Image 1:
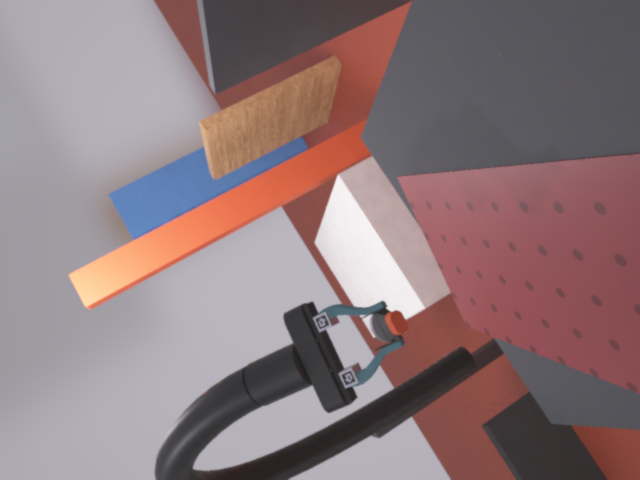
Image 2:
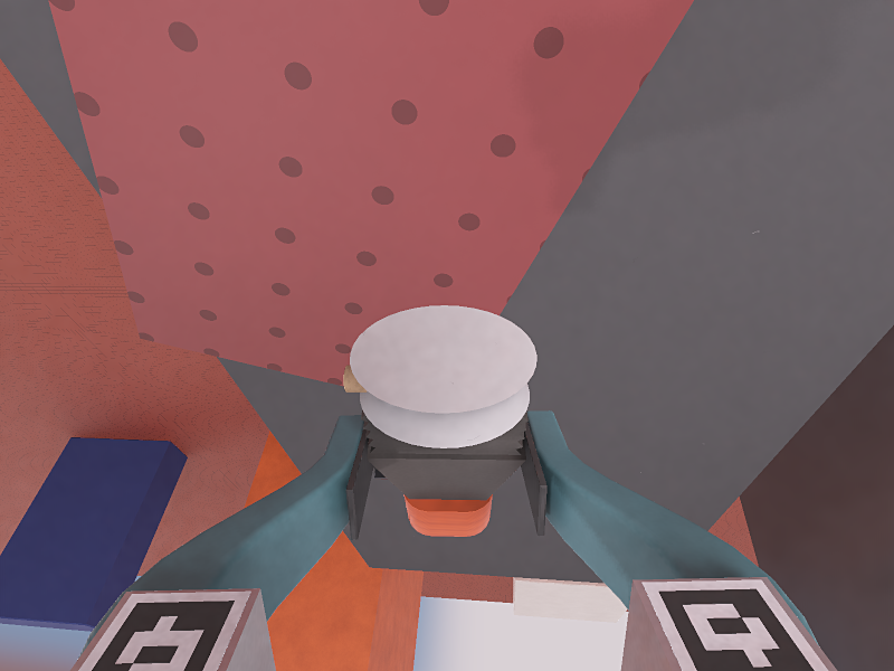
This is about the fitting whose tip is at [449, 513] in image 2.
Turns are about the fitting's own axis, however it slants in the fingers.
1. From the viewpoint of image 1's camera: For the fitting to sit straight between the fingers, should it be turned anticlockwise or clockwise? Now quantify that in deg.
2 degrees clockwise
